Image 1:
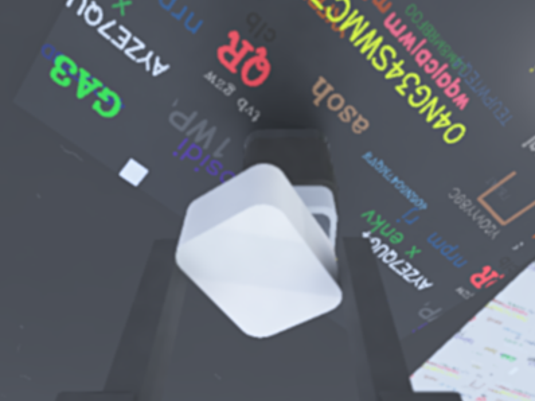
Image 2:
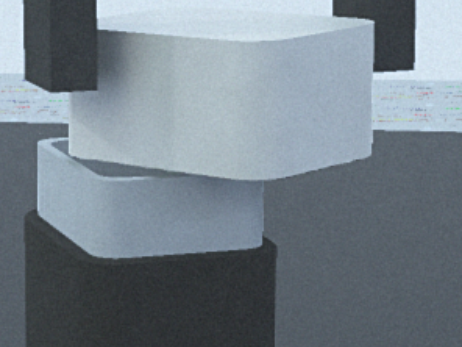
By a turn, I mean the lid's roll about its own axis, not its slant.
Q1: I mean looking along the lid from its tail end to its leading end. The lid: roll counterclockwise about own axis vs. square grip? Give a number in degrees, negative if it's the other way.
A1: 32
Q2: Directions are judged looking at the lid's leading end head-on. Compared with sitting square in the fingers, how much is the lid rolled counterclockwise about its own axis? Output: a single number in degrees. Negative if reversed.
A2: -32
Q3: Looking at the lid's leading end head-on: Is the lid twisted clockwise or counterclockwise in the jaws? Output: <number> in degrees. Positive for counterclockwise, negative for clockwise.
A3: -32
